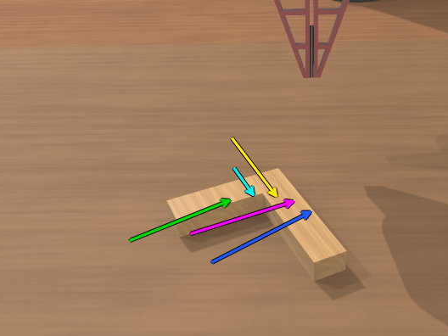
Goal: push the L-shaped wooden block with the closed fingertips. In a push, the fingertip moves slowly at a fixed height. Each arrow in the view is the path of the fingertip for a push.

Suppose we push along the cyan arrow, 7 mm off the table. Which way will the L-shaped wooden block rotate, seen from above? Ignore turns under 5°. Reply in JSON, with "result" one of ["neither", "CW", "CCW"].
{"result": "neither"}
